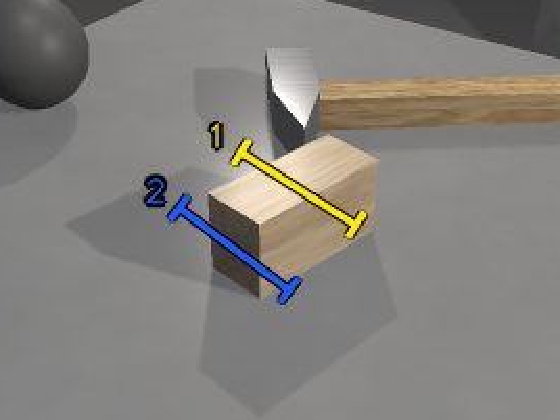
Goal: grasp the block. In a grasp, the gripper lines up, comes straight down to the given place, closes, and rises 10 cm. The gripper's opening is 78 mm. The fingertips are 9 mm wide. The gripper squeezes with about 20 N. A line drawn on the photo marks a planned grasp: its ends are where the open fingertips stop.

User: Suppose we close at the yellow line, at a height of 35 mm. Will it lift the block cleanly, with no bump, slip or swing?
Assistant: Yes.
